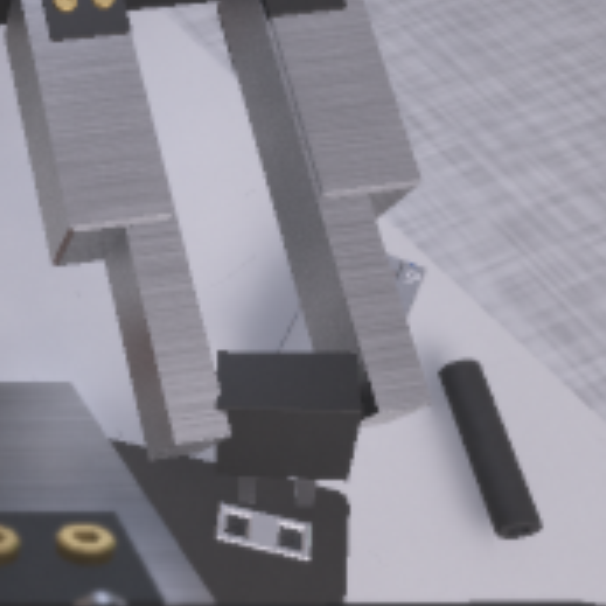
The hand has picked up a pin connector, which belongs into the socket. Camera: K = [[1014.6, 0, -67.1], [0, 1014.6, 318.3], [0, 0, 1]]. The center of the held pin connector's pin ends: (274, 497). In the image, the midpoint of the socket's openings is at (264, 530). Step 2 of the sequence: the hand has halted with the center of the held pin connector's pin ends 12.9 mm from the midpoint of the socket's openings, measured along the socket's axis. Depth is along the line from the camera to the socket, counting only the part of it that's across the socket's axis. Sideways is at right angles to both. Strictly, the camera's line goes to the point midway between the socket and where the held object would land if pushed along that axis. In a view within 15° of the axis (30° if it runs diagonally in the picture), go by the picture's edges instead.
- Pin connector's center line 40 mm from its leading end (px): (284, 398)
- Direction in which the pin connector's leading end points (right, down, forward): [0.21, 0.60, 0.77]
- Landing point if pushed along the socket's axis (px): (260, 521)

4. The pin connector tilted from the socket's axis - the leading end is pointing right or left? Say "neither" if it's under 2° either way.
Right

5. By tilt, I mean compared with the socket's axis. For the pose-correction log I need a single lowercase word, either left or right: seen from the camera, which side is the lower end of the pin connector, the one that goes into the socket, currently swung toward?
right

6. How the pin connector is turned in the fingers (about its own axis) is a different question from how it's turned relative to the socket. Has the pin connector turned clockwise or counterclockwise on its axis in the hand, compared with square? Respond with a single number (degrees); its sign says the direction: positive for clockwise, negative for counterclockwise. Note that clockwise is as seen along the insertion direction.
19.8

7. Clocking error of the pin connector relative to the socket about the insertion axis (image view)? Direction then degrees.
CCW 5.8 deg

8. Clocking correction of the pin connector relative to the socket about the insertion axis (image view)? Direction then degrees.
CW 5.8 deg
